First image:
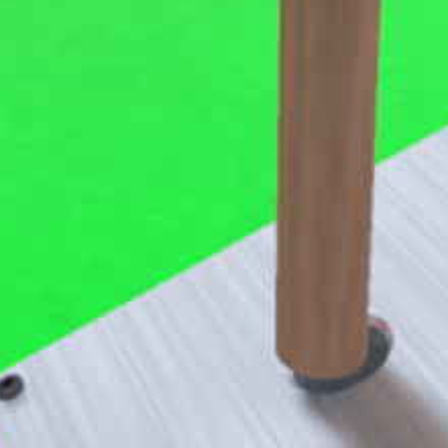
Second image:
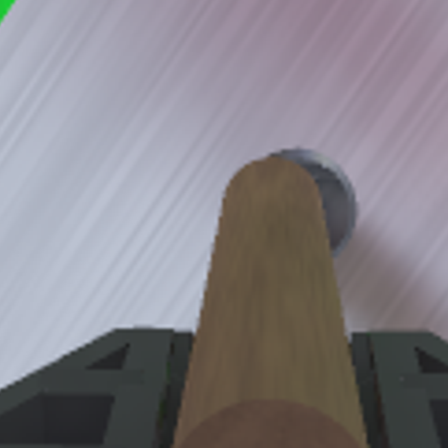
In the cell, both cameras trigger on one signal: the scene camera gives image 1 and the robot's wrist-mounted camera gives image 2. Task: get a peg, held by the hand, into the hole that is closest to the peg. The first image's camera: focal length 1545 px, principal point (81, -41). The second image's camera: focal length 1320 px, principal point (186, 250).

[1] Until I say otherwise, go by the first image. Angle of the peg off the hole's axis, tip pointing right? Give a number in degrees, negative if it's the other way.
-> -21.4
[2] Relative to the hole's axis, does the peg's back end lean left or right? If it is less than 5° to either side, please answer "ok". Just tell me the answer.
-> right
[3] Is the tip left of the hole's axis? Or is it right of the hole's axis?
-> left
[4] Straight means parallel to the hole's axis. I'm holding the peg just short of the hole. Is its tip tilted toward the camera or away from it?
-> Away from the camera.
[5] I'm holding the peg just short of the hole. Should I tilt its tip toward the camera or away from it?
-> Toward the camera.
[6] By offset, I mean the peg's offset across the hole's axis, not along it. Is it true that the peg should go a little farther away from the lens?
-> Yes
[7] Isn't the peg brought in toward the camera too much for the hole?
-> Yes
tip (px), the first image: (320, 349)
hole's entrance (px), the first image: (337, 351)
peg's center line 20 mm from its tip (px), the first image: (324, 223)
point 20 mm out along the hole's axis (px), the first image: (284, 237)
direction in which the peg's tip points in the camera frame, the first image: [0.04, 0.92, 0.39]
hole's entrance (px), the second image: (293, 211)
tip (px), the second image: (271, 206)
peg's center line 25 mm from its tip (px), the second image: (271, 251)
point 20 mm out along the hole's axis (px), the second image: (255, 192)
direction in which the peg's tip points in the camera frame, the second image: [0.06, -0.22, 0.97]
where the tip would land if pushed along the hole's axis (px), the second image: (276, 208)
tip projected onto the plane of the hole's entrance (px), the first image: (326, 363)
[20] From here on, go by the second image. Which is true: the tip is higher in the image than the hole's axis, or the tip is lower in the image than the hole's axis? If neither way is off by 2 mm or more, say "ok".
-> ok
